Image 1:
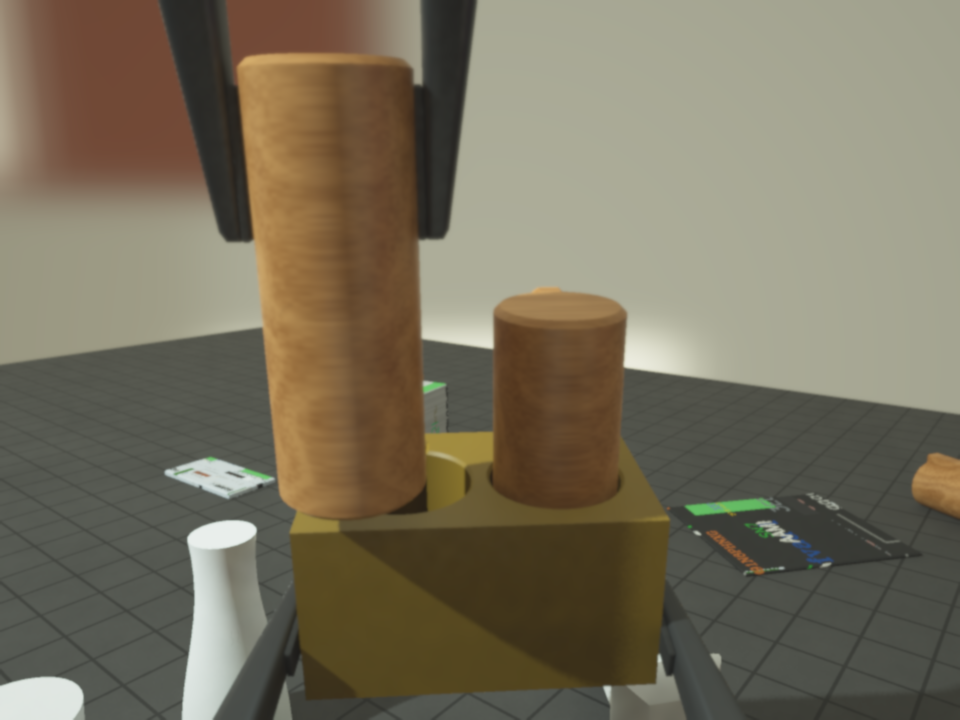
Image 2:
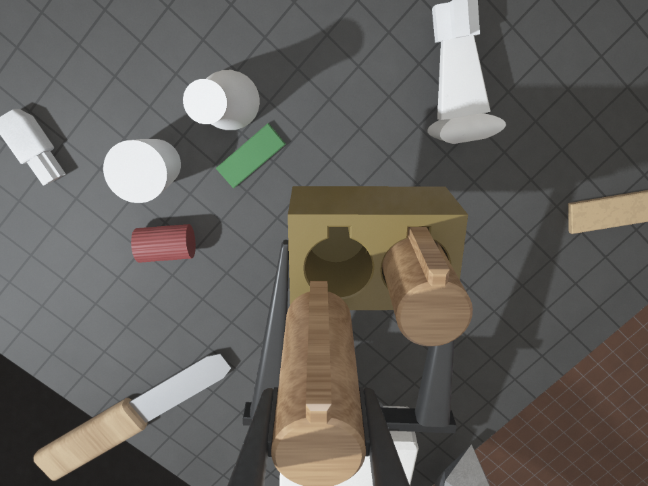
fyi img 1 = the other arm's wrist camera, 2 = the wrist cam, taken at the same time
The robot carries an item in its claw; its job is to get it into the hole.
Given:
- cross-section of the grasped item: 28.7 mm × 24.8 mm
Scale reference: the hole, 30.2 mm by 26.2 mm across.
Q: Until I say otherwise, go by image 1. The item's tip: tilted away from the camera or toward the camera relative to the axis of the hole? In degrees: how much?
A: 0.0°
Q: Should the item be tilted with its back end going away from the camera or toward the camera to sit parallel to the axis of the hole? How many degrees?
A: 0.0°
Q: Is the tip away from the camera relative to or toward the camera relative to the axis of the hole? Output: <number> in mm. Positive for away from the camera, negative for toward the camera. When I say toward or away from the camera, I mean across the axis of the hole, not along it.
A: -16.3
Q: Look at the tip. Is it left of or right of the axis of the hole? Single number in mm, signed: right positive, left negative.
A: -9.3
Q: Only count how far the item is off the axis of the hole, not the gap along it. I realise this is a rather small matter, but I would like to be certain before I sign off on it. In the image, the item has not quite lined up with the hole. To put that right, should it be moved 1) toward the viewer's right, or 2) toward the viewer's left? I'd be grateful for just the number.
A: 1
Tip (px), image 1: (354, 486)
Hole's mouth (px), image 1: (405, 479)
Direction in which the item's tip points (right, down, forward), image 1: [0.01, 0.95, 0.31]
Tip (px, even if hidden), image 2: (318, 317)
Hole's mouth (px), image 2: (338, 268)
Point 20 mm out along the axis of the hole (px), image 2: (340, 293)
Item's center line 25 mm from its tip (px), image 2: (318, 356)
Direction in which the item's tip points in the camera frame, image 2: [-0.01, -0.40, 0.92]
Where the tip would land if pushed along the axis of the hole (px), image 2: (318, 306)
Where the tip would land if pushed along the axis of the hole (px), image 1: (356, 526)
